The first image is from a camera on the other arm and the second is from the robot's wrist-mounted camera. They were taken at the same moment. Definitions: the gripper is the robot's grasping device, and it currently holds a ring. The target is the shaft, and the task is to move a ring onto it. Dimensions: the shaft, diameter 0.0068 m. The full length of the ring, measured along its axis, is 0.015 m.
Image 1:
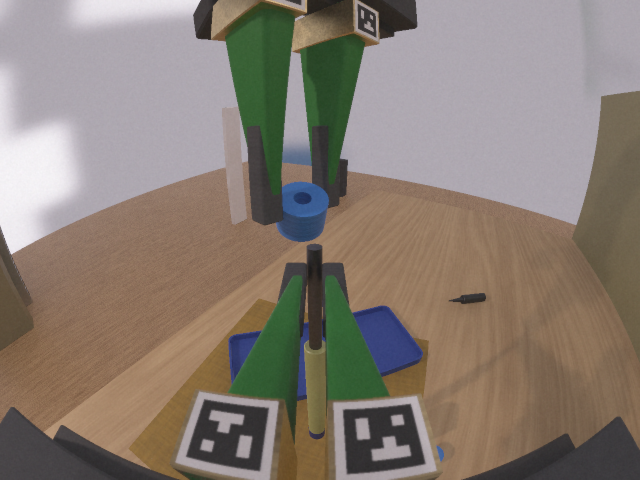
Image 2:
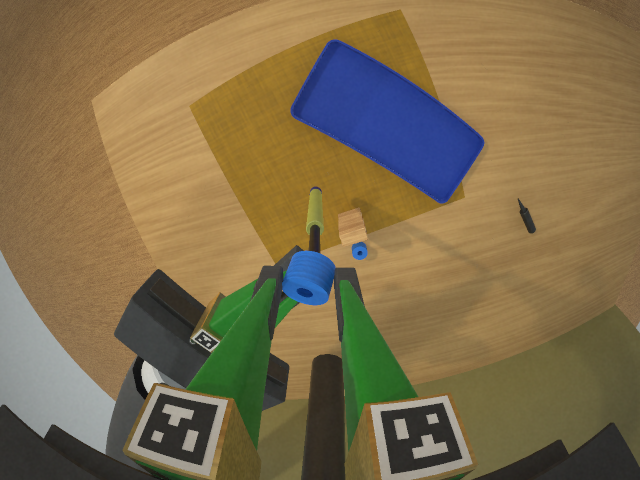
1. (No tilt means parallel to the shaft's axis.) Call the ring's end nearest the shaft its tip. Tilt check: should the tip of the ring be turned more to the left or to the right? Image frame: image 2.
left

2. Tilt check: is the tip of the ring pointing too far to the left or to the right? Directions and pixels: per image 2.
right

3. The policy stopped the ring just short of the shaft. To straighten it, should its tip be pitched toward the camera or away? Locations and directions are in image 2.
Its tip should be pitched away from the camera.

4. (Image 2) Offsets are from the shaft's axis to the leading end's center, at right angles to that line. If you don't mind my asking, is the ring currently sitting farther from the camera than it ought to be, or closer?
closer
